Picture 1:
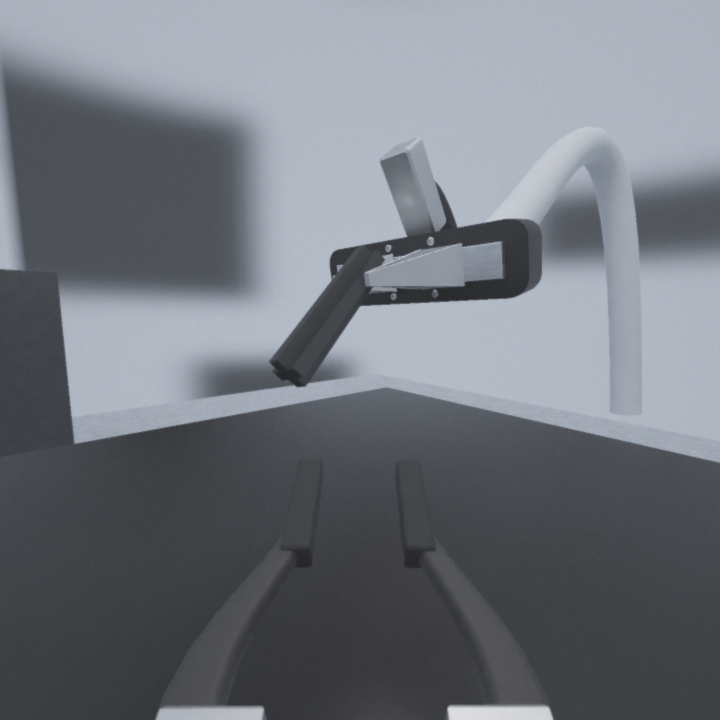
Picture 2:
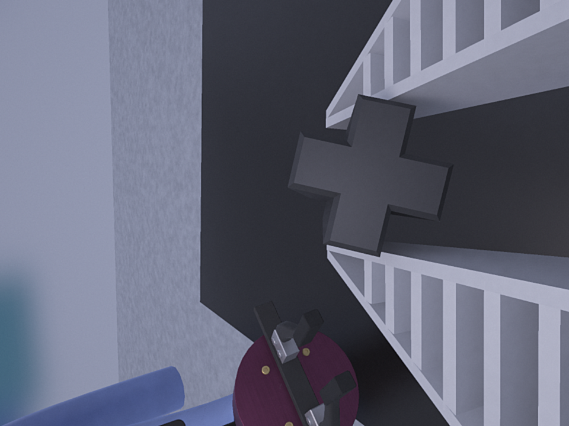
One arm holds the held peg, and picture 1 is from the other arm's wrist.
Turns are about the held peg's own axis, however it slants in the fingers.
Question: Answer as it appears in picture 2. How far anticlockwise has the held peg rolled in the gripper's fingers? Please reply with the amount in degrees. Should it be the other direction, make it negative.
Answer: -13.5
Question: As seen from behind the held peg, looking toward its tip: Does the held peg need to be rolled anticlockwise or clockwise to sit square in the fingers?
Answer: Anticlockwise
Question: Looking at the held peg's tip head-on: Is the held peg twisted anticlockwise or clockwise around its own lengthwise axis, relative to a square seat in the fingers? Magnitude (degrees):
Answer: 13.5° anticlockwise
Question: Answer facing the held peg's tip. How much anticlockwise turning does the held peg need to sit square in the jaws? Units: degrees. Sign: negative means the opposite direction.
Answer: -13.5
